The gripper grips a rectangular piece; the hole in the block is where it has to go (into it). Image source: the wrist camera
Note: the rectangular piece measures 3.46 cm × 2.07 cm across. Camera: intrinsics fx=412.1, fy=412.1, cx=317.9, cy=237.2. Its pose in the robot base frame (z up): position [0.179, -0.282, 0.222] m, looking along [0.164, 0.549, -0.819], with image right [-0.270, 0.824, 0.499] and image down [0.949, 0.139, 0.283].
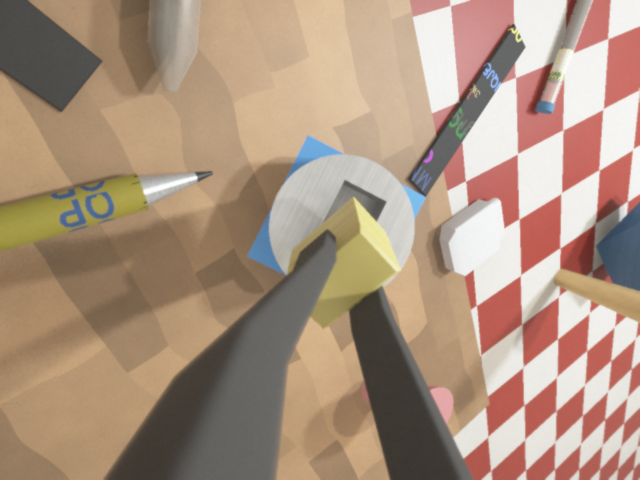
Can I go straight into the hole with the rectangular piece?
Not yet. Tilt the rectangular piece's tail end 5 deg to the right and 16 deg toward the top of the picture, pivoting on its leading end. Roll it 20 deg anticlockwise, as seen from its tail end. Move the rectangular piece 6 mm to the right and 6 mm toward the top of the picture. Then slide it straight in.
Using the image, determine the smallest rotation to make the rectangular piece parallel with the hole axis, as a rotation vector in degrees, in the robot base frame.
[-1, -15, -8]
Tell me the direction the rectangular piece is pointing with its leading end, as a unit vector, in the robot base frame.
[-0.18, 0.48, -0.86]
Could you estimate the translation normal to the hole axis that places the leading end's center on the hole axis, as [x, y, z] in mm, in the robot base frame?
[-6.8, 3.8, 1.2]
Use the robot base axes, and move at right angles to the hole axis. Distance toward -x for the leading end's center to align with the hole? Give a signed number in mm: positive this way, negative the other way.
+7
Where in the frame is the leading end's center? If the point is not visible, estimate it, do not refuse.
[338, 240]
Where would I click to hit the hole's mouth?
[348, 225]
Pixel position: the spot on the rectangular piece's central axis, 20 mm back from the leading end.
[339, 258]
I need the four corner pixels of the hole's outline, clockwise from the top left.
[344, 179], [387, 201], [351, 271], [308, 250]
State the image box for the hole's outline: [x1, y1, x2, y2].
[308, 179, 387, 271]
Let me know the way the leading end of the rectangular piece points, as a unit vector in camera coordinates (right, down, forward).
[0.02, -0.34, 0.94]
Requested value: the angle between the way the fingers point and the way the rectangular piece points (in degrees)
0
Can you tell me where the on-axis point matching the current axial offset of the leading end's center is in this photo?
[351, 226]
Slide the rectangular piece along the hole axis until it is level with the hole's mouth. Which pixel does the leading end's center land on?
[335, 238]
